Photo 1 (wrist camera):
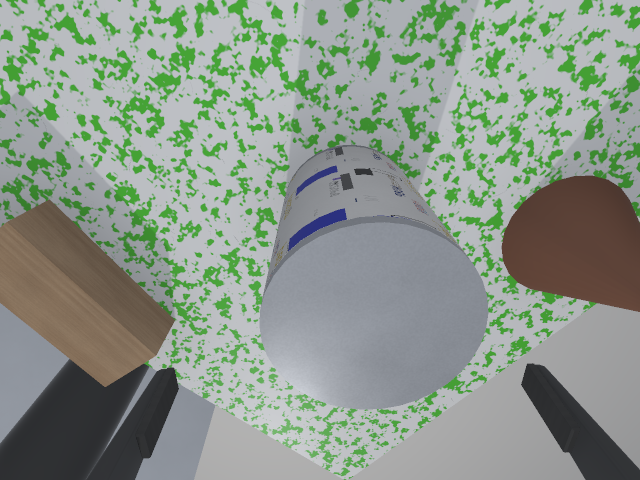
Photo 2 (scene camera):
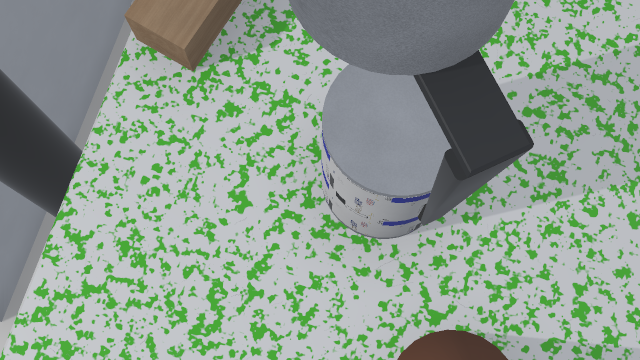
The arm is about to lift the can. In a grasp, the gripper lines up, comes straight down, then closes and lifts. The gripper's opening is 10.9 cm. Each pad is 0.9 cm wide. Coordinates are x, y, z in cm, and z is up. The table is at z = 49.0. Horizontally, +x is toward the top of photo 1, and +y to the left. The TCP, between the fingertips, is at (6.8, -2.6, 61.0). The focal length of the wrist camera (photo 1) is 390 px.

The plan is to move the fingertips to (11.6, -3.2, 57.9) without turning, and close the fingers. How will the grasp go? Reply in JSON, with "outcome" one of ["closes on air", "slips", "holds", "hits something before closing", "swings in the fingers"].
{"outcome": "slips"}

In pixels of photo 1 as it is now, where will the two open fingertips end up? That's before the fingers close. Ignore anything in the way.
(201, 200) and (526, 197)
